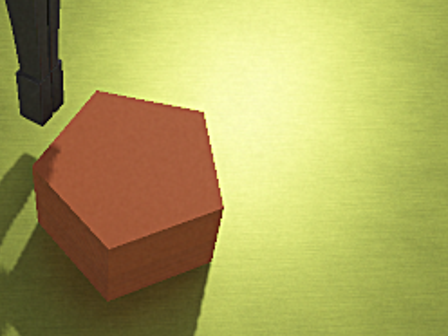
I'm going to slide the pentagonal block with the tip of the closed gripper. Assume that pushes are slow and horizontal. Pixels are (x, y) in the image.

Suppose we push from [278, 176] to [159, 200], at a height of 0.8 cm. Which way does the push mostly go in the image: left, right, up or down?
left

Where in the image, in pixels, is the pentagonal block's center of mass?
[131, 190]

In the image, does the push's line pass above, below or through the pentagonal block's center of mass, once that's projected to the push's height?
Through it

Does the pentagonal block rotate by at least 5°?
No.
